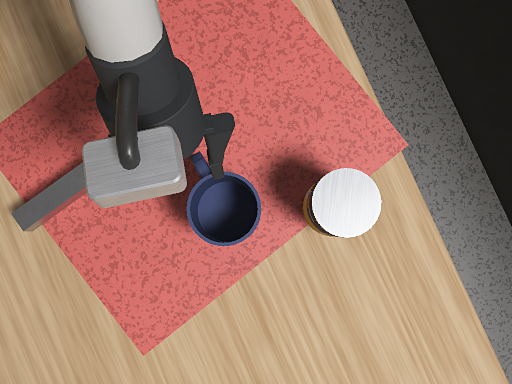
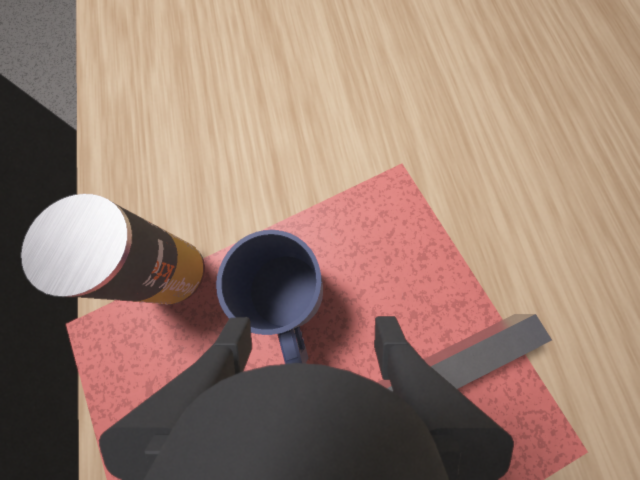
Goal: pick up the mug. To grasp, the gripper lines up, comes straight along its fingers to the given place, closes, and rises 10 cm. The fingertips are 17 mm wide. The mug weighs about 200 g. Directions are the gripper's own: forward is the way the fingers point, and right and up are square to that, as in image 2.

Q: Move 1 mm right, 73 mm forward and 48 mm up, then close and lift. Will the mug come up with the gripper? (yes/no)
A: no

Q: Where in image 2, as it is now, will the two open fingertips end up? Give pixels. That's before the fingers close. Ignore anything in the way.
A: (272, 216) and (361, 215)

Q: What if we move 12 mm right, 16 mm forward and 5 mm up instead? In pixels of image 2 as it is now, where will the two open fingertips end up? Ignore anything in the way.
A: (278, 309) and (391, 308)

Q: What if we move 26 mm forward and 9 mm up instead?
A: (261, 295) and (367, 294)

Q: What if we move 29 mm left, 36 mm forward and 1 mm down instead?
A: (220, 302) and (319, 301)

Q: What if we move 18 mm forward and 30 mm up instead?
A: (255, 268) and (370, 266)
